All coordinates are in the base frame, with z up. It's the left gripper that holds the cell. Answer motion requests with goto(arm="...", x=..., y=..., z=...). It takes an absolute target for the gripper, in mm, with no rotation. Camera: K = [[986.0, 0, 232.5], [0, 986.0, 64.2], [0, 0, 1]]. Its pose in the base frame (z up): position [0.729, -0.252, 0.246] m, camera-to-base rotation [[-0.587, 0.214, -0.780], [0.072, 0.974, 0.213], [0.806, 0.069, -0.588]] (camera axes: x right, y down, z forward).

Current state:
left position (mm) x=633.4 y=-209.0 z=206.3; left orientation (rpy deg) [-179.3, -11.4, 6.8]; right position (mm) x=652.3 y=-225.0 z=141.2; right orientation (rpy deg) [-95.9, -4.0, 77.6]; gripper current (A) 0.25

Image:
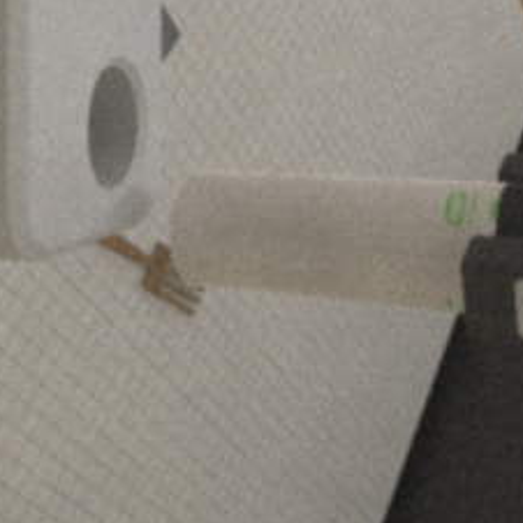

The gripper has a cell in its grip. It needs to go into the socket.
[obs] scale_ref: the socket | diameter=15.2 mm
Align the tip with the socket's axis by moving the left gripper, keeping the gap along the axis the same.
goto(arm="left", x=636.0, y=-222.7, z=207.1)
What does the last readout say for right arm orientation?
[-95.9, -4.0, 77.6]
